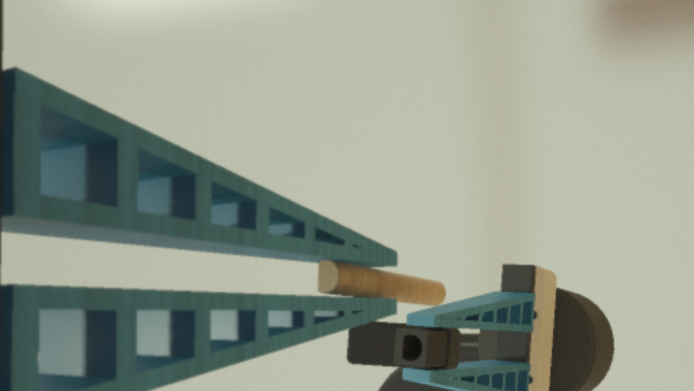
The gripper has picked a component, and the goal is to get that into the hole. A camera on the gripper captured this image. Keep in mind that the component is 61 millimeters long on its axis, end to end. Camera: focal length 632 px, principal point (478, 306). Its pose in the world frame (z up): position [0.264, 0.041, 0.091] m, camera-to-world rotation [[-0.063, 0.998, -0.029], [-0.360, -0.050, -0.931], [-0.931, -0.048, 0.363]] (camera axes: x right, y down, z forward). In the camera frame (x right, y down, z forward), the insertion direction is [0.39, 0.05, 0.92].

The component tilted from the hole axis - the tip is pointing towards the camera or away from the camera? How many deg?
0 degrees
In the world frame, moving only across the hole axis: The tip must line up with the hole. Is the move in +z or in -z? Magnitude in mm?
+z, 14.0 mm
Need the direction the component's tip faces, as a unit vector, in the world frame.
[0.00, -1.00, -0.03]
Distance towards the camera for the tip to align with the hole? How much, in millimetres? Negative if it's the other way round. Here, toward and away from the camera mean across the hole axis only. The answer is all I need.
-14.0
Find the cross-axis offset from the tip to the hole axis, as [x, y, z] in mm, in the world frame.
[19.6, -0.4, 14.0]
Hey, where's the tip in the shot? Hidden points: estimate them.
(434, 293)
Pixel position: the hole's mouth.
(410, 347)
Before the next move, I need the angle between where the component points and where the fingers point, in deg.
4 degrees
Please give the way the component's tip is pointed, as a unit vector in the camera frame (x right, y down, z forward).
[0.39, 0.05, 0.92]
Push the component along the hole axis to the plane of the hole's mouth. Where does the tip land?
(448, 295)
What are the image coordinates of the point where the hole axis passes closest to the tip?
(395, 348)
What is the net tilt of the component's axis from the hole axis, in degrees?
0 degrees
